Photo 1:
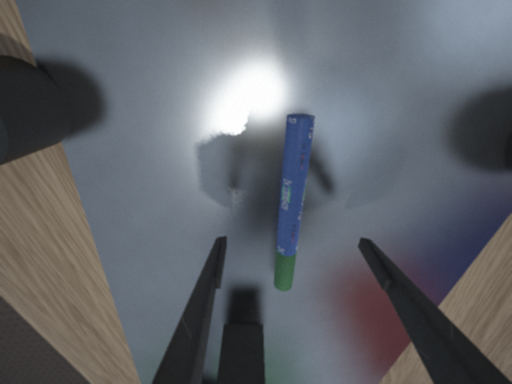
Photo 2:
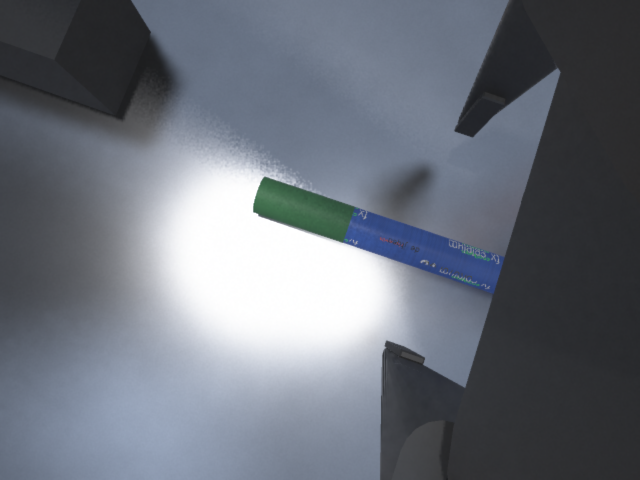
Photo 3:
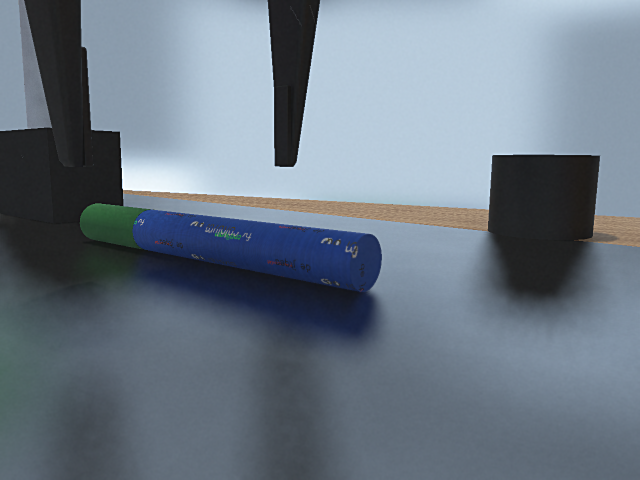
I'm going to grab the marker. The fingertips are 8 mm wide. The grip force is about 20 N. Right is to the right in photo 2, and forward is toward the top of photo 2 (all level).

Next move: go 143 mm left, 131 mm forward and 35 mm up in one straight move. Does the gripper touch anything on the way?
No
